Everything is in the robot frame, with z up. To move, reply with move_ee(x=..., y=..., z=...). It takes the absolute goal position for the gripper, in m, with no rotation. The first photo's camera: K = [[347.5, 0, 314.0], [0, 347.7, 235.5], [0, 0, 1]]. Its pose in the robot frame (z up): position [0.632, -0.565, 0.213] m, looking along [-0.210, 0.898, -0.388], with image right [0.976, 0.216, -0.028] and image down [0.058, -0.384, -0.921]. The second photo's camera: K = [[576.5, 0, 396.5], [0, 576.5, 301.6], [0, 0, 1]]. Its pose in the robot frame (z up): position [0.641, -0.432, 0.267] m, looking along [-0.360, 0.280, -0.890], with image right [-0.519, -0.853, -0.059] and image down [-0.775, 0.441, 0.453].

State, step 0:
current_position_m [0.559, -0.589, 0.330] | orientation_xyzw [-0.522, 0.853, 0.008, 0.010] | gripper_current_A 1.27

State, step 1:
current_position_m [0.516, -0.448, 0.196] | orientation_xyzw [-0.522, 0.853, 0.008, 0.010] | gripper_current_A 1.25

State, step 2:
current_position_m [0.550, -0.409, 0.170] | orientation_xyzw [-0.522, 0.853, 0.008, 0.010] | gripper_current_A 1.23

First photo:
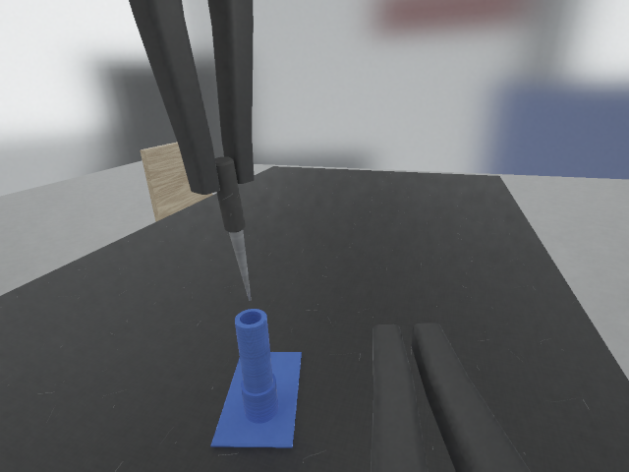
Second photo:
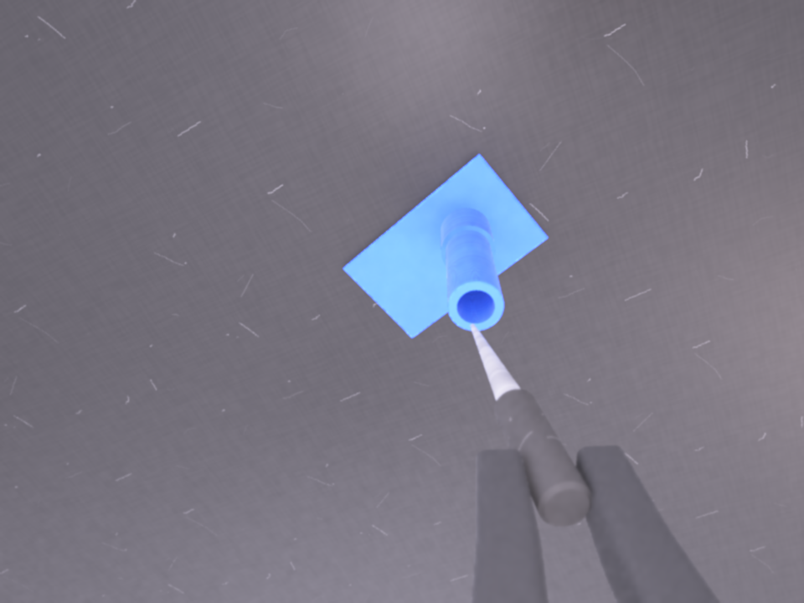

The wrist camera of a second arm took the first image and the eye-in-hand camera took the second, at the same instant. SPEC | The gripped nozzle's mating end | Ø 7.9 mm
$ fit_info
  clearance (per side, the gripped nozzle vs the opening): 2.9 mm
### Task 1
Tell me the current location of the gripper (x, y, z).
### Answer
[0.550, -0.409, 0.170]
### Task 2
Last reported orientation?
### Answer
[-0.522, 0.853, 0.008, 0.010]
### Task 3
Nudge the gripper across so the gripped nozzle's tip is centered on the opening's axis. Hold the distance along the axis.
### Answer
move_ee(x=0.550, y=-0.411, z=0.170)
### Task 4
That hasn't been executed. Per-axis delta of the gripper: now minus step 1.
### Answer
[0.034, 0.039, -0.026]
